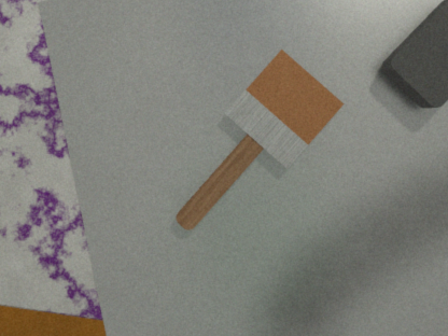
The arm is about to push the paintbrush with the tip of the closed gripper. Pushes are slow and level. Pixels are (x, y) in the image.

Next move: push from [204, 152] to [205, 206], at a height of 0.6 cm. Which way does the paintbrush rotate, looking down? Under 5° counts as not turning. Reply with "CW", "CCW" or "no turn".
CCW
